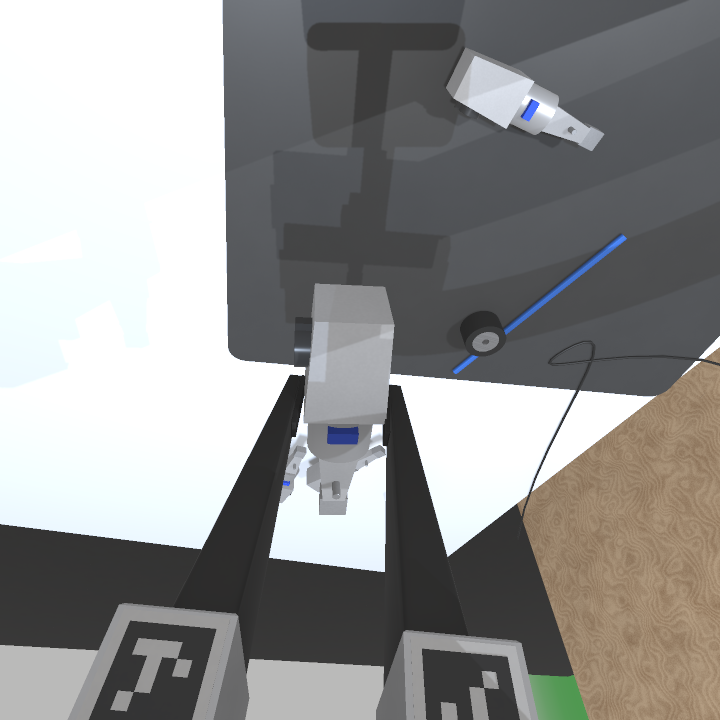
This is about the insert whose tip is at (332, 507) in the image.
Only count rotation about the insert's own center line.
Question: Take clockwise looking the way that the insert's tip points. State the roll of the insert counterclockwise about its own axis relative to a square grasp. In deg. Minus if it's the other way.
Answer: 7

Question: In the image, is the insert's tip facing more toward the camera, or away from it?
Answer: away

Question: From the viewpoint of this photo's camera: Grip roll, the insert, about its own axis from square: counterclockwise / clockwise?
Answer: counterclockwise
